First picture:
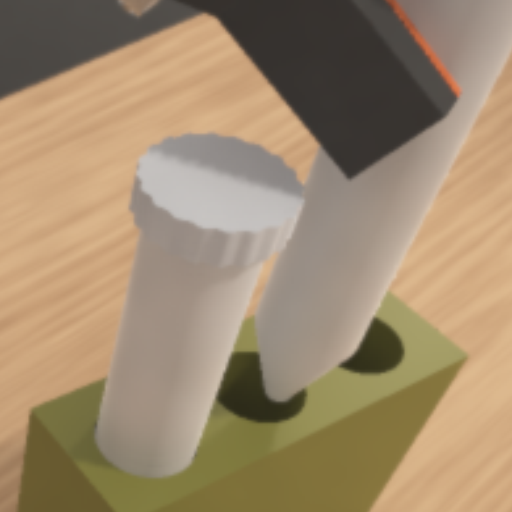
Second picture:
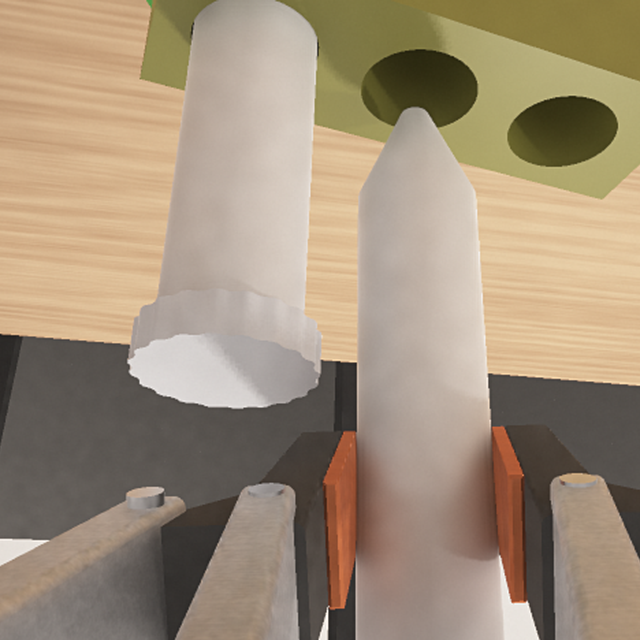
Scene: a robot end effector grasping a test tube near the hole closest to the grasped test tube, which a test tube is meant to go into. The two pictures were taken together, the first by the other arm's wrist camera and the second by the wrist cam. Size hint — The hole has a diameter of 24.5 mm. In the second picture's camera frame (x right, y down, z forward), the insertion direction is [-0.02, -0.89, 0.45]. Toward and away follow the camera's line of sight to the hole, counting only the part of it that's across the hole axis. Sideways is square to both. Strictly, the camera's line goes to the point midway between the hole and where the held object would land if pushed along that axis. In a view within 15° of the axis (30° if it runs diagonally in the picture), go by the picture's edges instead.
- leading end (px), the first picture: [277, 392]
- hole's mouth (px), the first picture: [257, 386]
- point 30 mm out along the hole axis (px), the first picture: [295, 293]
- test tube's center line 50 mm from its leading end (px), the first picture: [353, 222]
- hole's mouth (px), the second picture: [419, 92]
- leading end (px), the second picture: [414, 116]
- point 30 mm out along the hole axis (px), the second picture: [421, 212]
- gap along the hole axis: 2.0 mm
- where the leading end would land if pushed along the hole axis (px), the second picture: [414, 109]
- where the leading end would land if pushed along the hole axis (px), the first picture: [274, 398]
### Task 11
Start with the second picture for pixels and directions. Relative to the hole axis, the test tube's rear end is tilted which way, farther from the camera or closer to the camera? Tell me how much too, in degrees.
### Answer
0 deg
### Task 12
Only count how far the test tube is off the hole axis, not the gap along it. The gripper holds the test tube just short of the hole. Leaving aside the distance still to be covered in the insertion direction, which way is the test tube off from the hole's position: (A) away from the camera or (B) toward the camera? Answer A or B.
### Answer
A
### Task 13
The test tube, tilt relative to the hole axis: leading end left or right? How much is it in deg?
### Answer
left, 1 deg
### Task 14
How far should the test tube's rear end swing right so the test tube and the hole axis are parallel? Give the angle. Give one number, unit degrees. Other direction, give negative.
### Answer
-1
